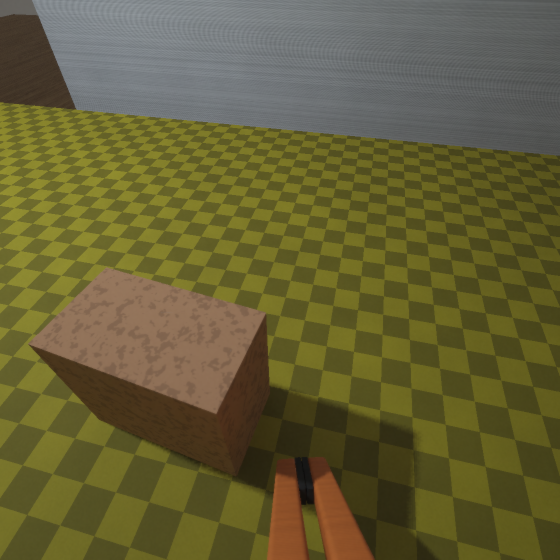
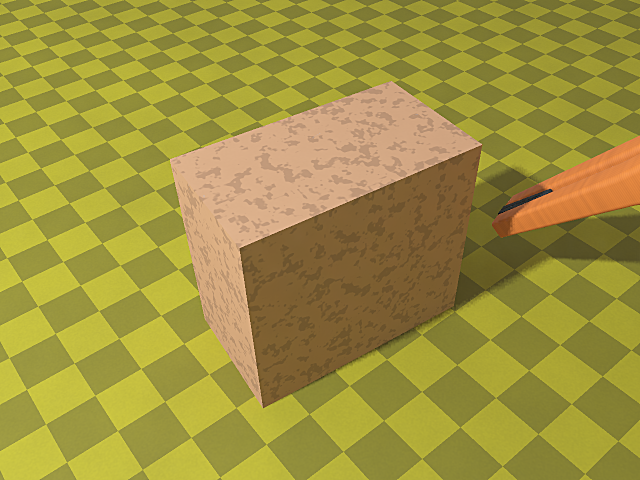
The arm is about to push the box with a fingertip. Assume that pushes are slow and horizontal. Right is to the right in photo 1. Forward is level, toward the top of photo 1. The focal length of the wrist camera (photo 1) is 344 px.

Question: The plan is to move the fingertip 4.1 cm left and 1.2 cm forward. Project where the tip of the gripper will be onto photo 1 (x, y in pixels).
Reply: (199, 433)

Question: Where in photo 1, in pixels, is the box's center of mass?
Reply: (172, 373)

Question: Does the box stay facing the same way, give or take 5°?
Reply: No.
